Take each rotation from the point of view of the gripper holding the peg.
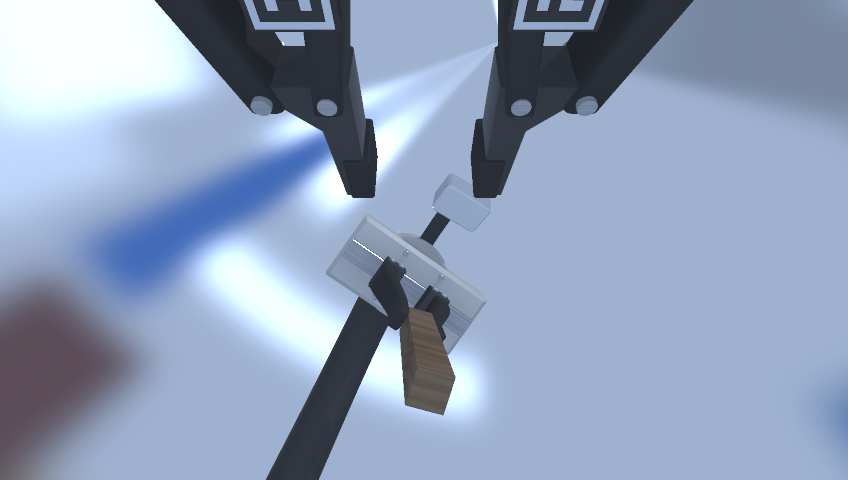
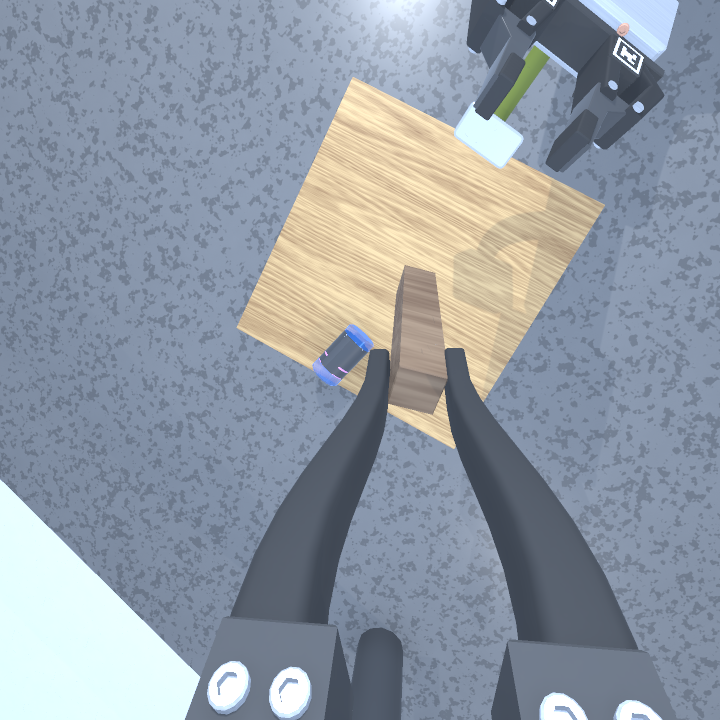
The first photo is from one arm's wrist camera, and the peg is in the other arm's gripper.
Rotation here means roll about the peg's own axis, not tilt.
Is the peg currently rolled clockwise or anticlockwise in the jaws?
clockwise
